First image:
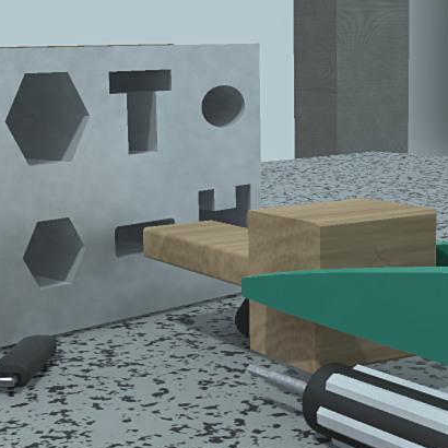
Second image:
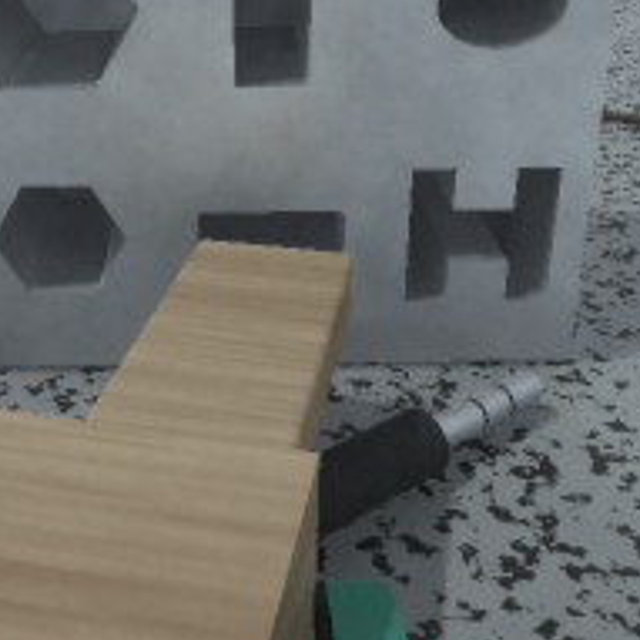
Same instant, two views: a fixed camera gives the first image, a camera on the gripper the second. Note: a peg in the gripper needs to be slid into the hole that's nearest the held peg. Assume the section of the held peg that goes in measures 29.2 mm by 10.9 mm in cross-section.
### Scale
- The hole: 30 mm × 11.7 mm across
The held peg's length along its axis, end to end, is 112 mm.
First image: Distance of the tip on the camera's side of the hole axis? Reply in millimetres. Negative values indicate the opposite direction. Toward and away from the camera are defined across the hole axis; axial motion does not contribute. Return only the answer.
0.3
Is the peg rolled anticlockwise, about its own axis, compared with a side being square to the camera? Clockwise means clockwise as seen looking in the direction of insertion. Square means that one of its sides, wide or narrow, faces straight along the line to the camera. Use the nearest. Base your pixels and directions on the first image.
Yes
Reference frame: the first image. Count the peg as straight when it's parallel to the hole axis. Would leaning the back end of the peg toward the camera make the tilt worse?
Yes
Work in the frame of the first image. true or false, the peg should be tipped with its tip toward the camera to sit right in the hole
true
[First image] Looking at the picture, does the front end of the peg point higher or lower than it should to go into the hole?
higher
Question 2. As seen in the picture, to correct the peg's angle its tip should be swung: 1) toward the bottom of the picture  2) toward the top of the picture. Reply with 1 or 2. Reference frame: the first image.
1
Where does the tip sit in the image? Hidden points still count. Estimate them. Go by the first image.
(179, 238)
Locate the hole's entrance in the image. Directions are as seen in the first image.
(145, 237)
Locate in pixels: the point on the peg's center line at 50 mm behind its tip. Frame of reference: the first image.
(255, 258)
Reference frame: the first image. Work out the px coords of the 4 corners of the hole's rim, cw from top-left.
(114, 226), (175, 217), (175, 247), (115, 258)
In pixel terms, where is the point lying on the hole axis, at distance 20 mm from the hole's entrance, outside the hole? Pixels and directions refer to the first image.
(182, 243)
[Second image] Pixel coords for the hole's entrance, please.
(270, 238)
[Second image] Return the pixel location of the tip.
(275, 273)
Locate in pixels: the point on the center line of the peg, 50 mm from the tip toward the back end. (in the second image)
(203, 431)
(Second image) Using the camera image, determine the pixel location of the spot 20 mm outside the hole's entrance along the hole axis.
(275, 284)
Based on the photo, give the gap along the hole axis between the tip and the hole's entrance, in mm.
18.3 mm
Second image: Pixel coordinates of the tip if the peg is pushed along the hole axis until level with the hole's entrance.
(270, 232)
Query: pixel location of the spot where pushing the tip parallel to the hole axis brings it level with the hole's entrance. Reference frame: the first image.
(145, 233)
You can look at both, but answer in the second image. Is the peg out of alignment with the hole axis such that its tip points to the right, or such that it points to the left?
Right
